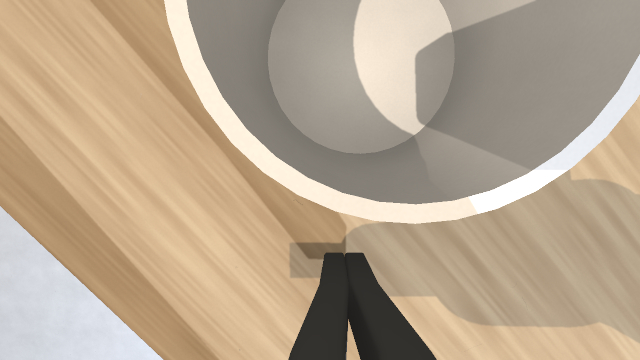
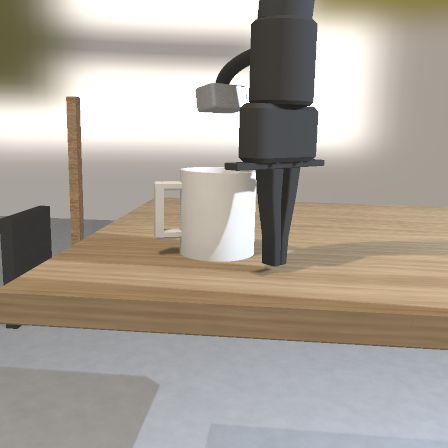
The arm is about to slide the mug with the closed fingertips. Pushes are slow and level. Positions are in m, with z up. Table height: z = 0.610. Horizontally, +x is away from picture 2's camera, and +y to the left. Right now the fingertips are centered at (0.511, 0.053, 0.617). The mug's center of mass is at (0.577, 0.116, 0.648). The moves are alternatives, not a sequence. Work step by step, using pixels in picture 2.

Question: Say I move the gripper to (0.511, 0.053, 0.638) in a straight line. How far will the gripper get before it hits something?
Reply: Path of the gripper's tip: (274, 263) to (275, 241)
Height above the table: 0.007 m to 0.028 m
Nothing is in the way.
Answer: All the way

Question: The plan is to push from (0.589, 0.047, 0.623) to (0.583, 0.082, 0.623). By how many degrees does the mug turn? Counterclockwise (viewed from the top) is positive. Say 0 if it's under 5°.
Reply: Center of mass: (212, 217)
Path: (273, 239) to (242, 239)
The line of the push goes through the center of mass.
That leaves almost no lever to turn it.
Answer: 0
